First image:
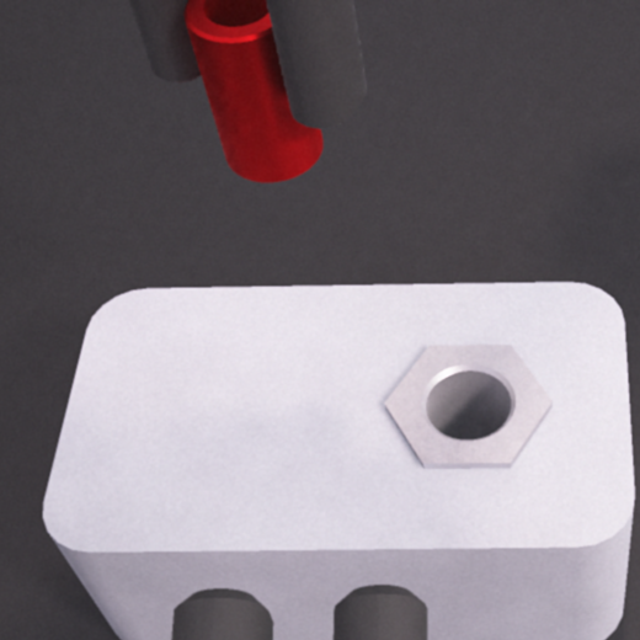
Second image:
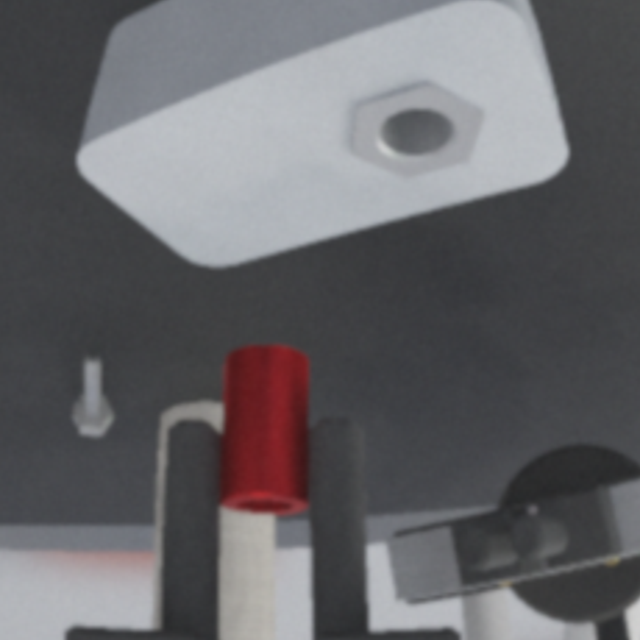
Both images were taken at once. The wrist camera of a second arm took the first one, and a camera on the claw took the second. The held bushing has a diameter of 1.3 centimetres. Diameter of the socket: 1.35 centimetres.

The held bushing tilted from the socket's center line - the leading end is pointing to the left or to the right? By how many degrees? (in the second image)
0 degrees
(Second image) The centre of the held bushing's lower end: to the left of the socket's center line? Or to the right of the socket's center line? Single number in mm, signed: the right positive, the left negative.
-25.6
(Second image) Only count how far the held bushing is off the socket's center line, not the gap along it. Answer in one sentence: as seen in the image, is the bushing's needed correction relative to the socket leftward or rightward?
Its needed correction is rightward.
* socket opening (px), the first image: (468, 402)
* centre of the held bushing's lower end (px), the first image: (274, 148)
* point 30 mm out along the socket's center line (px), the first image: (455, 273)
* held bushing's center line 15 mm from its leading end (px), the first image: (251, 55)
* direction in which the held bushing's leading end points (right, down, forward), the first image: [0.03, 0.56, 0.83]
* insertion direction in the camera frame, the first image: [0.02, 0.56, 0.83]
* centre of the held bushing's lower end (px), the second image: (267, 362)
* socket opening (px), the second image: (416, 135)
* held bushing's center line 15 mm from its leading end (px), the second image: (264, 456)
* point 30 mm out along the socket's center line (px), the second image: (428, 277)
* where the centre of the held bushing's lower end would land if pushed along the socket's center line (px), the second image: (276, 140)
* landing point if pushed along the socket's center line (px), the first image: (324, 353)
